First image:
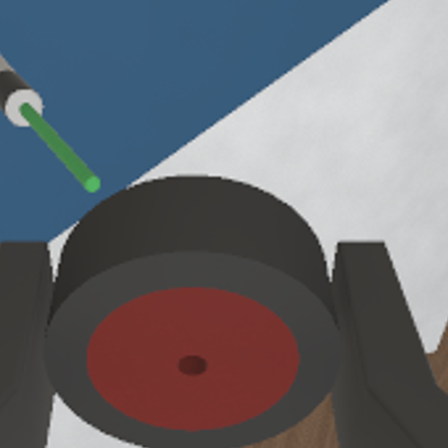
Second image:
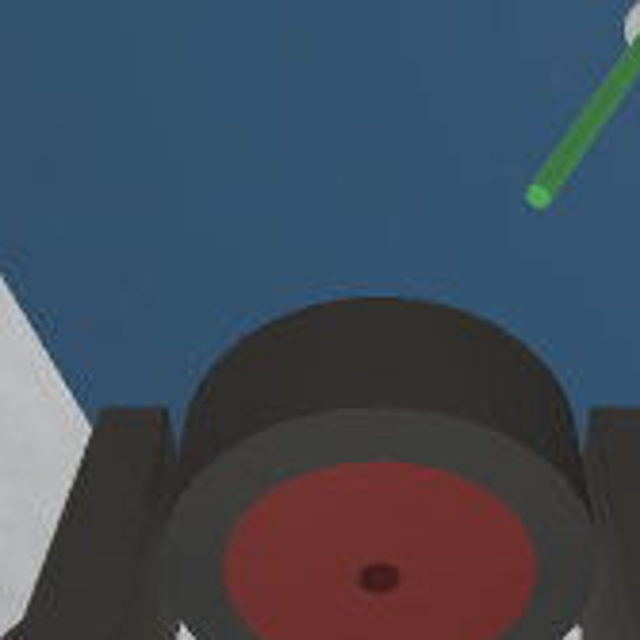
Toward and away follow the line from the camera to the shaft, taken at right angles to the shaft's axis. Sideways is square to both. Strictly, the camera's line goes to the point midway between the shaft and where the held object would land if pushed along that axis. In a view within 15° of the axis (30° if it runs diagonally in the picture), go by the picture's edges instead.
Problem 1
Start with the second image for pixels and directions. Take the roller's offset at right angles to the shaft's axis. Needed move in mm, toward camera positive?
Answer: 3.2 mm
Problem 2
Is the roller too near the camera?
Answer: No
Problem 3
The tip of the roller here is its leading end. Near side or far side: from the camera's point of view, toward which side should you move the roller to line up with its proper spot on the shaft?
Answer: Near side
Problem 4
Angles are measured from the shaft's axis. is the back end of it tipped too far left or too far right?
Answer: right
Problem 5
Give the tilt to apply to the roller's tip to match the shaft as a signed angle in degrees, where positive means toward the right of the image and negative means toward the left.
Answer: +21.9°
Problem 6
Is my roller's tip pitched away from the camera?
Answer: Yes.
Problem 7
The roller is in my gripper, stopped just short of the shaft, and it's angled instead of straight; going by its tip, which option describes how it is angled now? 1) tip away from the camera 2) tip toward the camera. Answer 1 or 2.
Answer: 1
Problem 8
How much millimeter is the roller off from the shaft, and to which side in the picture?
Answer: 2.4 mm to the right
